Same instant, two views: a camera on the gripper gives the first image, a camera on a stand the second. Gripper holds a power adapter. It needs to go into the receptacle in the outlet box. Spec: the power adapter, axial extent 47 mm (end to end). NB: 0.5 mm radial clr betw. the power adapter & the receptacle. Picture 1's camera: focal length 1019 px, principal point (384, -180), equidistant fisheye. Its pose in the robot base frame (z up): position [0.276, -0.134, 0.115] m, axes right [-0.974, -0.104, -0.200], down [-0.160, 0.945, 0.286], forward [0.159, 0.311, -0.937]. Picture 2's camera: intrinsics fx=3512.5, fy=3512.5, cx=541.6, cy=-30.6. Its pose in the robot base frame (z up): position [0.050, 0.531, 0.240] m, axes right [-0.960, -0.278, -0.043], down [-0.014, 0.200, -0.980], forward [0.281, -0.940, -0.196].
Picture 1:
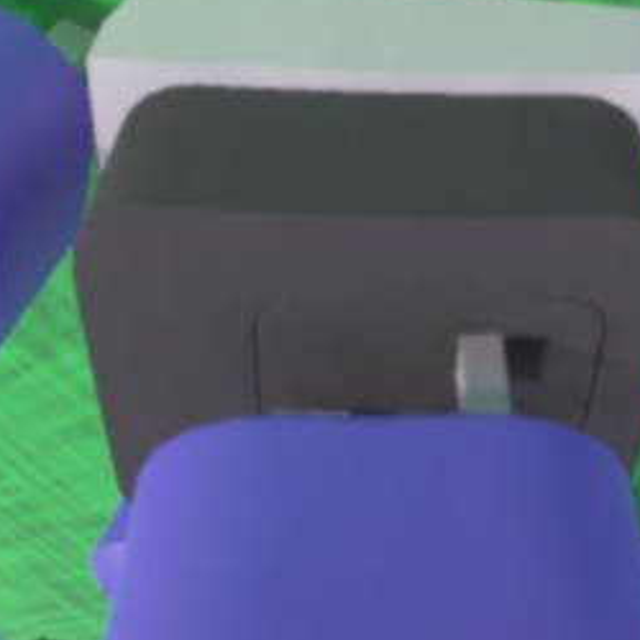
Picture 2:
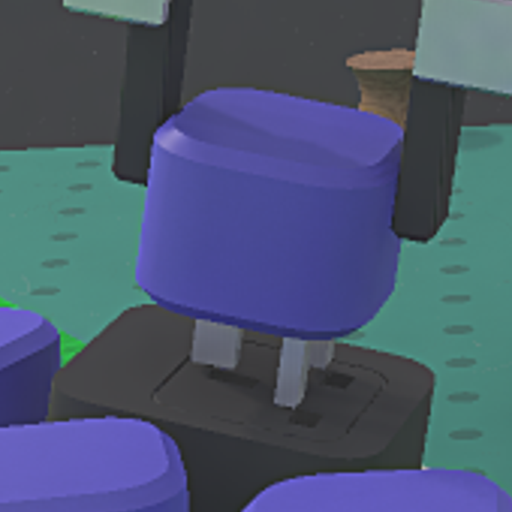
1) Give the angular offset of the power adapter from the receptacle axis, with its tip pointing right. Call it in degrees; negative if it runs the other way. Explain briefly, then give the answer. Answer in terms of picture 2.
Tip at (253, 372)
30 mm back along its center line: (276, 217)
If it were straight, that would be at (276, 217)
The difference has a component of 0.0 px right
At about 5.53 px/mm, that's 0.0 / 5.53 = 0.0 mm
Its tail end leans asin(0.0 / 30) = 0° that way
So: 0
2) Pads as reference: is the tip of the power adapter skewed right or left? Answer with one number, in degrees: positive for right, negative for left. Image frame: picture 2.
0
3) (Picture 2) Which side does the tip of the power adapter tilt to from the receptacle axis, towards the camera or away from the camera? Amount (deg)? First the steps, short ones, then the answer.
If it were straight, the power adapter would be seen about 69° from end-on
It's seen about 69° from end-on
Its tail end leans 69 - 69 = 0°
So: 0 deg
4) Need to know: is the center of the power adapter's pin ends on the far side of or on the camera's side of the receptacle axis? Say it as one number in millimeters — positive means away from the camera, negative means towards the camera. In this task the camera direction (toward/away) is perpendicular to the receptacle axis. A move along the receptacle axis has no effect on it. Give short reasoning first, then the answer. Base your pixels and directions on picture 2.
Picture 2: tip at (253, 372), receptacle at (272, 387)
Picture 1: tip at (383, 419), receptacle at (423, 425)
Let g be the gap along the axis, d the offset away from picture 2's camera, and s the offset to the right in picture 2
s ≈ -3.7 mm
In picture 2 it looks 2.3 mm out along the axis: 0.93 g + 0.36 d = 2.3
In picture 1 it looks -0.8 mm out along the axis: 0.78 g - 0.62 d - 0.1 s = -0.8
Solving: g = 1.2 mm, d = 3.4 mm
So: 3.4
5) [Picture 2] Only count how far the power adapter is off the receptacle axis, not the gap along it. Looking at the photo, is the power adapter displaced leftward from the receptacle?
Yes
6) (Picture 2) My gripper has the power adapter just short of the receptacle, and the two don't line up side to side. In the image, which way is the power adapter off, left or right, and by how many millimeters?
Left, 3.7 mm
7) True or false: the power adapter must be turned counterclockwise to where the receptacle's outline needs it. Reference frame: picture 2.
False
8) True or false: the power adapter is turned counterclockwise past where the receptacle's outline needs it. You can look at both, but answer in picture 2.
True
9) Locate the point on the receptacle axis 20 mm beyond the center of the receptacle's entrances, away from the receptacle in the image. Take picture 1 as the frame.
(429, 576)
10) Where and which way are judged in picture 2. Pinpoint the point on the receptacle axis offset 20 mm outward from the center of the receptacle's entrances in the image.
(287, 284)
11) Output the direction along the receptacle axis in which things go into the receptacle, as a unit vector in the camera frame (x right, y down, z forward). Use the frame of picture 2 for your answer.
[-0.16, 0.96, 0.23]
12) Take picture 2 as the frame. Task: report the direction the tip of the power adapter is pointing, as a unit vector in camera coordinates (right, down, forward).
[-0.16, 0.96, 0.23]
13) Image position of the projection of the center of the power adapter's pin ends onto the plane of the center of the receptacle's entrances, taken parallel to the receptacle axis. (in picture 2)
(252, 378)
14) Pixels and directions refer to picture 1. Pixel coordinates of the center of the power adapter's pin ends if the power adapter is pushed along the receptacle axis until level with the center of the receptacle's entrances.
(383, 411)
